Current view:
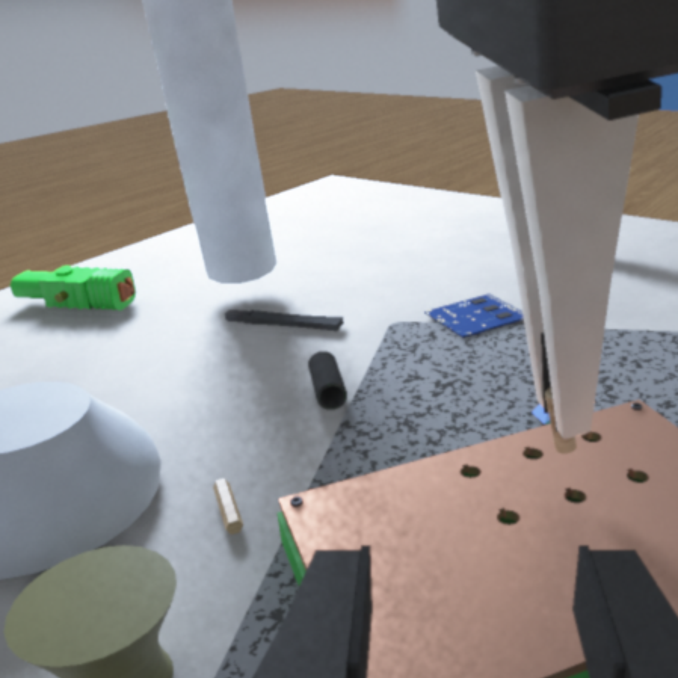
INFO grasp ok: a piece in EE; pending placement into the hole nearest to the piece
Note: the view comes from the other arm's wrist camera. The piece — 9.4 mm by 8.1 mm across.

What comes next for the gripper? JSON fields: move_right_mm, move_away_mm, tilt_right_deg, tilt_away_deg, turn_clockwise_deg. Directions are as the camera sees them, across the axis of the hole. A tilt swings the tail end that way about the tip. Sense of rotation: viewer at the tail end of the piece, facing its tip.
{"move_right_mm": 4.4, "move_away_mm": -7.3, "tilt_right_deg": 10, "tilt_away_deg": 3, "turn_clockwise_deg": -9}
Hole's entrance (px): [575, 496]
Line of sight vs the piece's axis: 53.9°
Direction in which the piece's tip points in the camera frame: [0.23, 0.87, 0.45]
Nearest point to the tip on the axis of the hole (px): [577, 459]
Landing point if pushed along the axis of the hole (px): [563, 483]
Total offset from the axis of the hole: 8.5 mm
